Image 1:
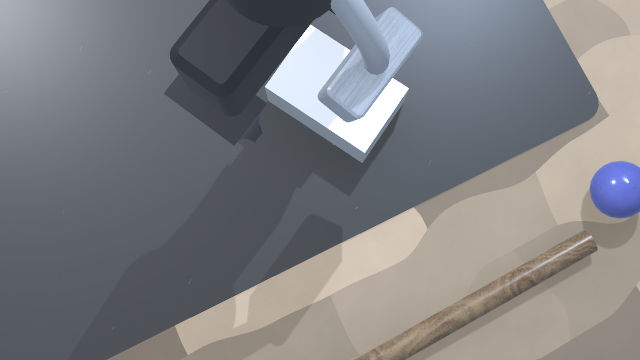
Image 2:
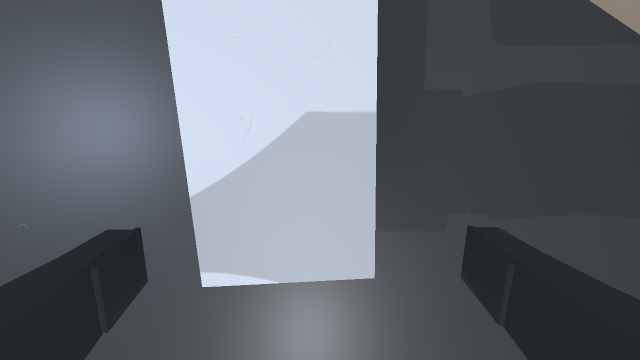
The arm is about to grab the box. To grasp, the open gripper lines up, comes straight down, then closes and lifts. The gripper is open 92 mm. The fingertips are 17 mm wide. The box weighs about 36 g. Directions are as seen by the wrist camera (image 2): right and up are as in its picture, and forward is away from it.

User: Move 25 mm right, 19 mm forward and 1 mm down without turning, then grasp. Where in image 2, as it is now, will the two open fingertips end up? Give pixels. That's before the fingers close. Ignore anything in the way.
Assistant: (246, 243) and (511, 241)

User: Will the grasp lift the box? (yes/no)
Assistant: no

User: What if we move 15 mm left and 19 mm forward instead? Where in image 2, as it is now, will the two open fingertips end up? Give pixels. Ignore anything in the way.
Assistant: (127, 242) and (398, 240)

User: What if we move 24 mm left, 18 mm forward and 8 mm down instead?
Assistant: (101, 265) and (373, 263)

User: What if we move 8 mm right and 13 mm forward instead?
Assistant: (190, 246) and (472, 243)

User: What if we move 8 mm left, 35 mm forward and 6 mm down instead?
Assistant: (169, 249) and (407, 247)
